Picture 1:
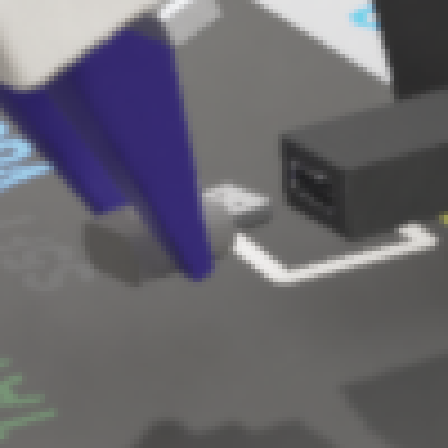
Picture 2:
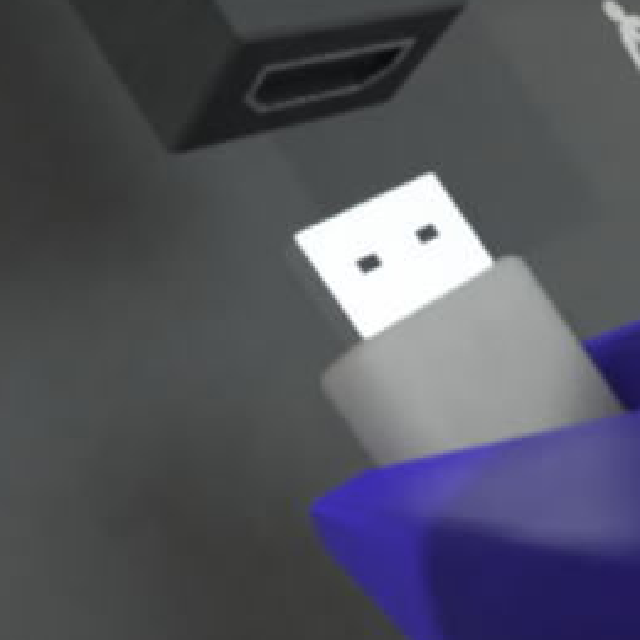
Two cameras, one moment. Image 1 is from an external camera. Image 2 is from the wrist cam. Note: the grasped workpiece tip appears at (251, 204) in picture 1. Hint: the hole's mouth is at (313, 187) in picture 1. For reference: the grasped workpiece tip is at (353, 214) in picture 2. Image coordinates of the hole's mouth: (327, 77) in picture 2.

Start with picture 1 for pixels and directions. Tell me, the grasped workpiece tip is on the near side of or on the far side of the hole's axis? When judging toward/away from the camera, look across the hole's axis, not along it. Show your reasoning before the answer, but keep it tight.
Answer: Picture 1: tip at (251, 204), hole at (313, 187)
Picture 2: tip at (353, 214), hole at (327, 77)
Let g be the gap along the axis, d the offset away from picture 1's camera, and s the offset downward in picture 1
s ≈ -0.1 mm
In picture 1 it looks 11.3 mm out along the axis: 0.89 g + 0.46 d = 11.3
In picture 2 it looks -4.1 mm across the axis (right is positive): -0.94 d - 0.35 s = -4.1
Solving: g = 10.4 mm, d = 4.4 mm
Answer: Far side

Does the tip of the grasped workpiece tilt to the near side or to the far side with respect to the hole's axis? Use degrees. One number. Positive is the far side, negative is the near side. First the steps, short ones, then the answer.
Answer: Tip at (251, 204)
20 mm back along its center line: (155, 237)
If it were straight, that would be at (152, 232)
The difference has a component of 2.0 px to the near side
At about 2.35 px/mm, that's 2.0 / 2.35 = 0.9 mm
Its back end leans asin(0.9 / 20) = 3° that way, so its tip points to the far side
Answer: +3

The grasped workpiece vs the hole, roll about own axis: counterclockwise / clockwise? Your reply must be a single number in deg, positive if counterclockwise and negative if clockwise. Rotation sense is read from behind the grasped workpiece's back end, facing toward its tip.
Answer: +5

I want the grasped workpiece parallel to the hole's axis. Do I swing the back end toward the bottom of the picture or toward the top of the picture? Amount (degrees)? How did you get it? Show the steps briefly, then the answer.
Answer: Tip at (251, 204)
20 mm back along its center line: (155, 237)
If it were straight, that would be at (152, 232)
The difference has a component of 5.6 px toward the bottom of the picture
At about 5.78 px/mm, that's 5.6 / 5.78 = 1.0 mm
Its back end leans asin(1.0 / 20) = 3° that way, so its tip points toward the top of the picture
Answer: Up, 3 degrees

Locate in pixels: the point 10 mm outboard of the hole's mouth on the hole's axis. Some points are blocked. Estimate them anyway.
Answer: (264, 201)

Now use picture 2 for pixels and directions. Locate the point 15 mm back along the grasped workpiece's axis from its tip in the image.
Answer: (465, 378)

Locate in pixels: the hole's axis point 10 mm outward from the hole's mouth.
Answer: (398, 185)

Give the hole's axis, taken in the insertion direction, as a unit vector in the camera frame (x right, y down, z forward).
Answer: [-0.54, -0.84, 0.00]

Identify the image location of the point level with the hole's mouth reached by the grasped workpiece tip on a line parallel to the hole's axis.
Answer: (278, 99)

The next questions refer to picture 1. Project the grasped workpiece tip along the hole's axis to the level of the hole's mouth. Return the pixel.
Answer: (302, 190)

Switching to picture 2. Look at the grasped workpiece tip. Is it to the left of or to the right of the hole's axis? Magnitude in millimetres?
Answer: Left, 4.1 mm

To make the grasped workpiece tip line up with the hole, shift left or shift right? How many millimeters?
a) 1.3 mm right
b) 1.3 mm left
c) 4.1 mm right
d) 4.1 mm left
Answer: c

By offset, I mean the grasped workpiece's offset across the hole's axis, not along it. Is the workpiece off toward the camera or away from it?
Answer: toward
